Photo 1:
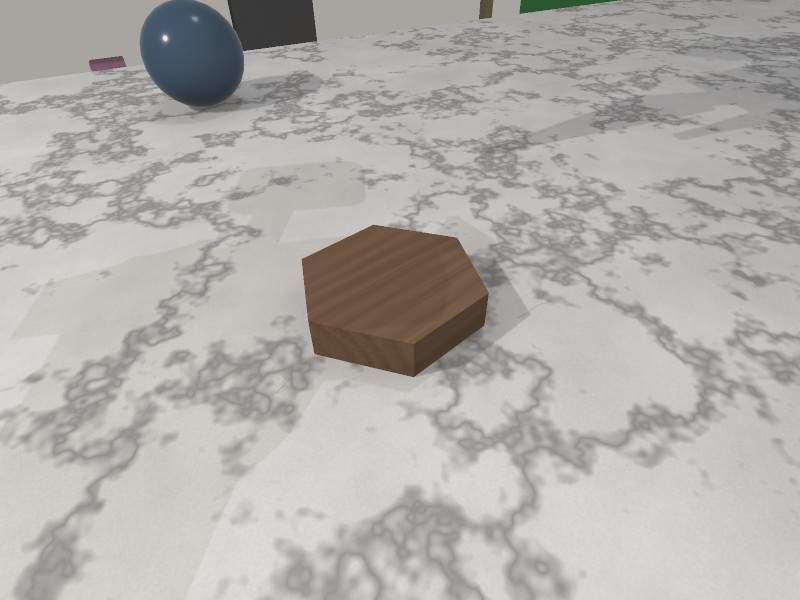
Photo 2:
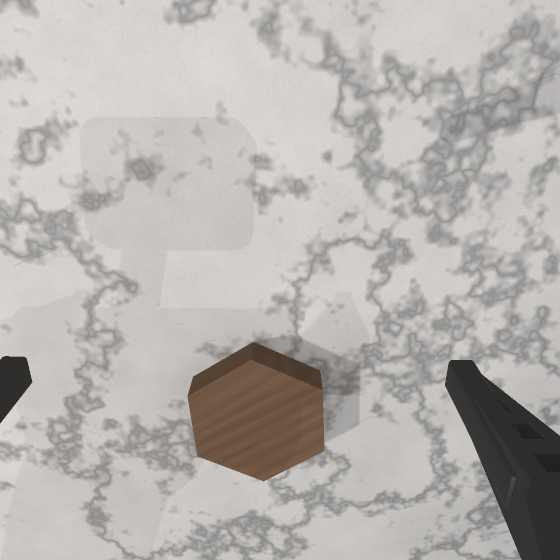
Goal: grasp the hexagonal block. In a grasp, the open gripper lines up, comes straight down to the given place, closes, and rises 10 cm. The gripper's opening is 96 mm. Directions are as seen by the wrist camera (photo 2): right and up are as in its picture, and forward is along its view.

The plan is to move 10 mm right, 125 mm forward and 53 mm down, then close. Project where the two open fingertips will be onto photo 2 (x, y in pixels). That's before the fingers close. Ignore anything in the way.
(180, 433) and (379, 435)

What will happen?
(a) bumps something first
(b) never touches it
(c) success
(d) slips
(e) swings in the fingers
c
